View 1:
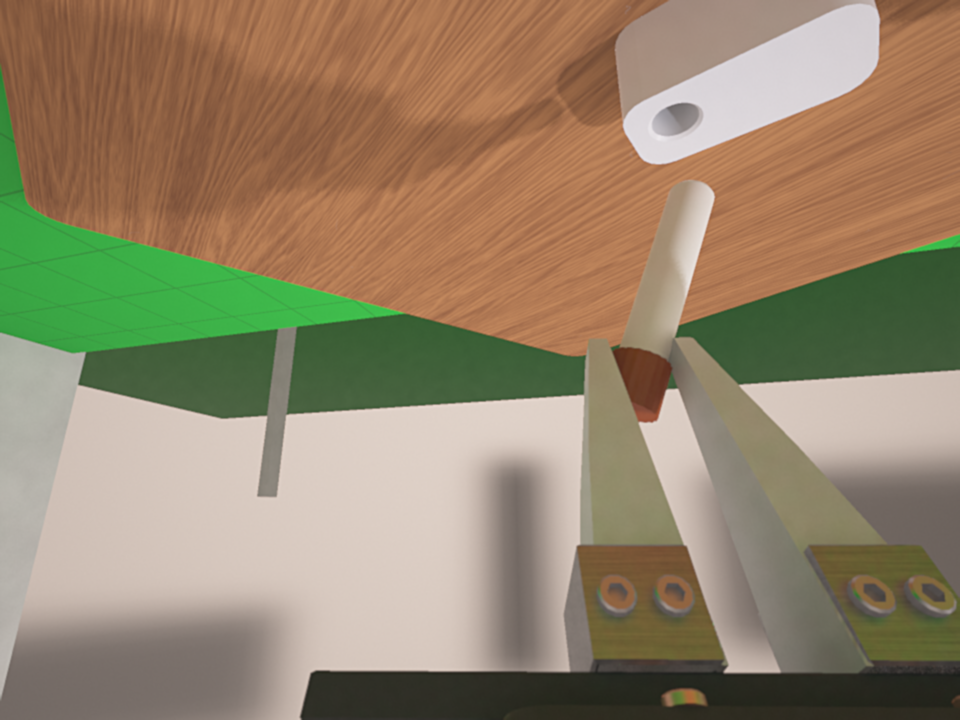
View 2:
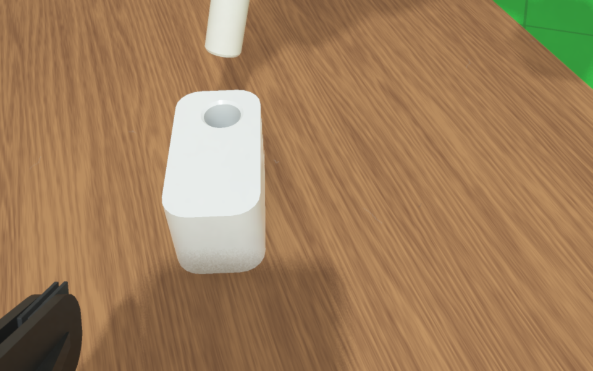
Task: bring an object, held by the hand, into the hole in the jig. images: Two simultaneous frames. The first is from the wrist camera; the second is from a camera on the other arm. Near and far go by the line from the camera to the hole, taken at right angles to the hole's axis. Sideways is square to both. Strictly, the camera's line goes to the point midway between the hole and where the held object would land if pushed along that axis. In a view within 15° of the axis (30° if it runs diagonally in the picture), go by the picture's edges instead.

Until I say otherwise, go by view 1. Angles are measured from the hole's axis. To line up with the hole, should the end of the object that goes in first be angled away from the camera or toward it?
toward

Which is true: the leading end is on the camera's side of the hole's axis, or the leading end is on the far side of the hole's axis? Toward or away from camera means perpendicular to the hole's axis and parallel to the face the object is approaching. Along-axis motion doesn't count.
Camera's side

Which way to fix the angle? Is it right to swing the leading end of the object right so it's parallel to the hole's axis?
No

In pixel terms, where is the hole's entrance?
(675,122)

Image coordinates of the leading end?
(691,193)

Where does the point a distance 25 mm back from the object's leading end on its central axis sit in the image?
(671,262)

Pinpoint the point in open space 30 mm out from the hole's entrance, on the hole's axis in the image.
(686,201)

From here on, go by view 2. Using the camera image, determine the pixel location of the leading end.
(222,51)

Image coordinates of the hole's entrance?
(222,113)

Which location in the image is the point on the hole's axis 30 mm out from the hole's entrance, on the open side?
(213,49)

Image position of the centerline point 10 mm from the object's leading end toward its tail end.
(226,23)

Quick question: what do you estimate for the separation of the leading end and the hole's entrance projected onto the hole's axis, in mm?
30.4

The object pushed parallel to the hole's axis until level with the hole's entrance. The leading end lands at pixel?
(231,117)

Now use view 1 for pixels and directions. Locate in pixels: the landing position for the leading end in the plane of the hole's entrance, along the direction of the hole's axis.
(679,112)

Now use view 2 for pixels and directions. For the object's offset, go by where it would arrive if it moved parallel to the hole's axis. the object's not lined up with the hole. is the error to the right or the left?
to the right

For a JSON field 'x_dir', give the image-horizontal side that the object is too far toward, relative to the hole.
right
